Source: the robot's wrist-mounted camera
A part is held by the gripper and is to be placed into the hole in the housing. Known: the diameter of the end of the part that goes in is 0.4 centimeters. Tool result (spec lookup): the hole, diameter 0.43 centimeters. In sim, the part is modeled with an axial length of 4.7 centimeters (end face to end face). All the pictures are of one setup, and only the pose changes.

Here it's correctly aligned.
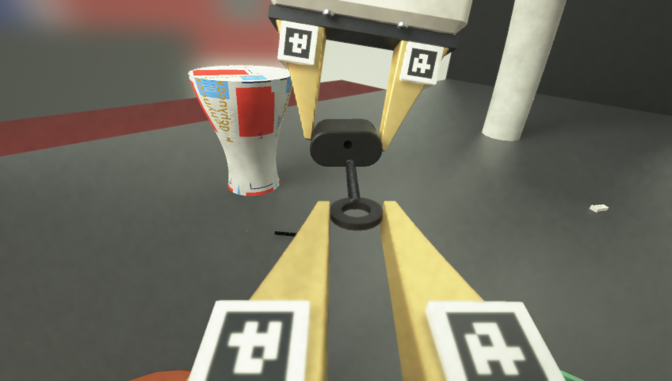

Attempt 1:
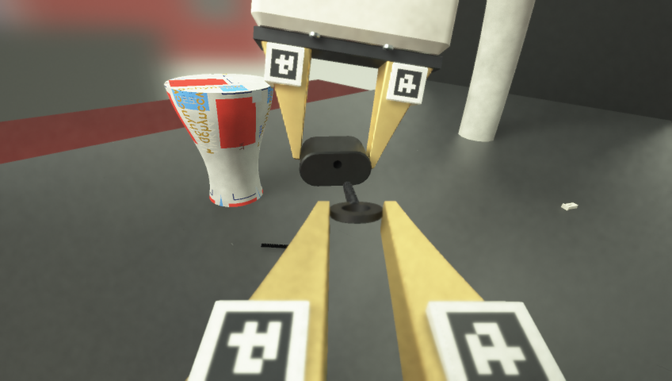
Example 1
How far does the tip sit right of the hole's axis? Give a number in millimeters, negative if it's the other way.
2.2

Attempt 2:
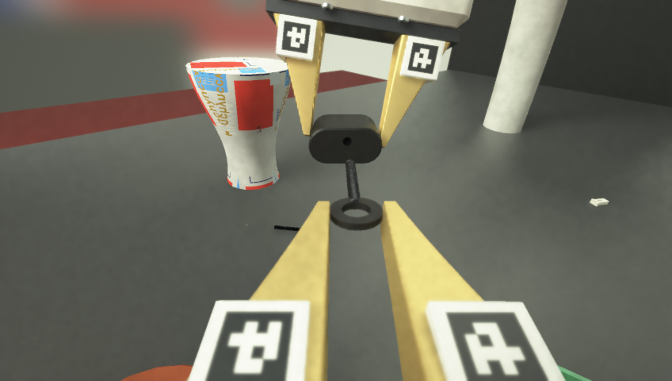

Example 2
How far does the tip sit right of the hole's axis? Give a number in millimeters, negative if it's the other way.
0.3

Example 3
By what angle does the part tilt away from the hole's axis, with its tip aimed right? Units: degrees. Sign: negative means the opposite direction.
0

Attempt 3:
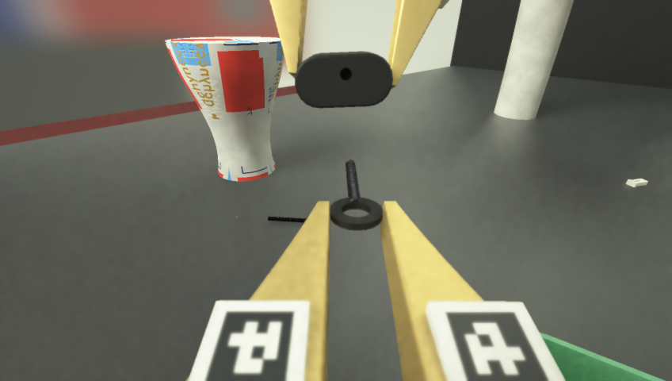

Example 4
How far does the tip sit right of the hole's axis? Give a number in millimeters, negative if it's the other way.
2.4

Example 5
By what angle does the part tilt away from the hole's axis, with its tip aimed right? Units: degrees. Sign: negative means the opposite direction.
0

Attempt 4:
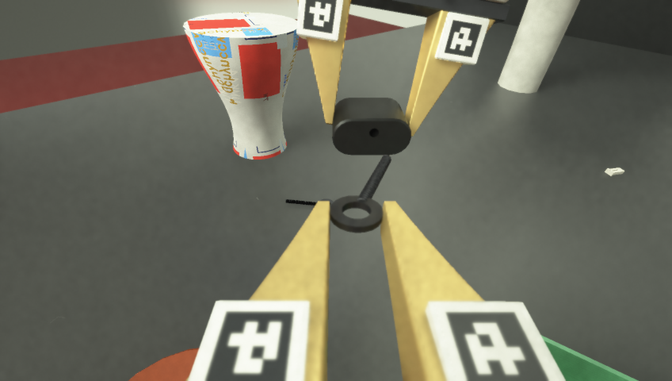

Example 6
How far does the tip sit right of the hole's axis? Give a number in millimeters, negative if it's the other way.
2.5

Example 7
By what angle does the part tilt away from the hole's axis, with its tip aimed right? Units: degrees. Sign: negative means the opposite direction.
19

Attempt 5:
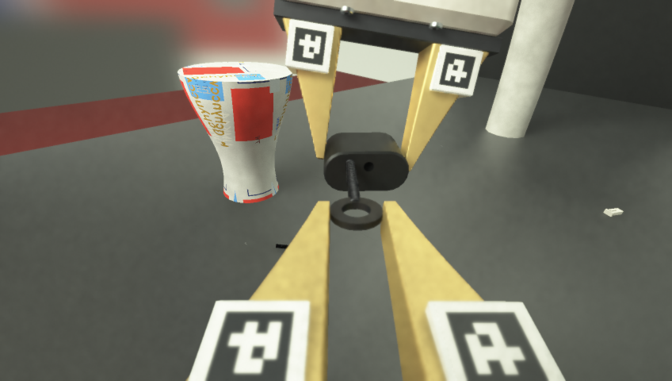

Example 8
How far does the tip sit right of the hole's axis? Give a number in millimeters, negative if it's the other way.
-7.1

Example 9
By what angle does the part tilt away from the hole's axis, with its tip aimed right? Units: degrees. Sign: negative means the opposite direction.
1

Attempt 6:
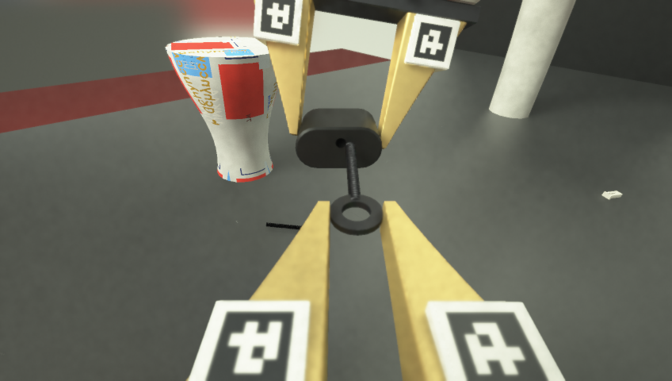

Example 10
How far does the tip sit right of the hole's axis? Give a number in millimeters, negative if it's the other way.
3.6

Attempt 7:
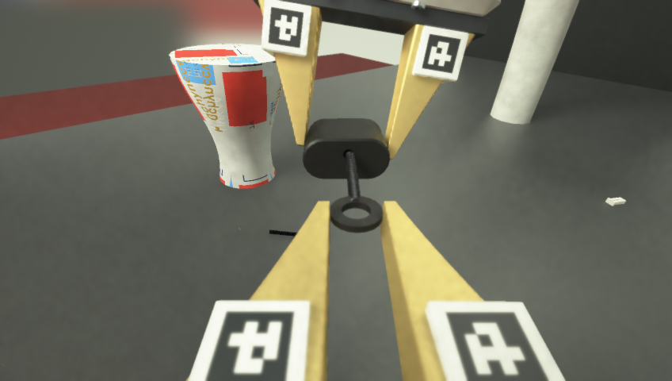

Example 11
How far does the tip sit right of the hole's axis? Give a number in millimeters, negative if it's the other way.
0.8

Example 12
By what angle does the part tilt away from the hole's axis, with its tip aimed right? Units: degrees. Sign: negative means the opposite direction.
0
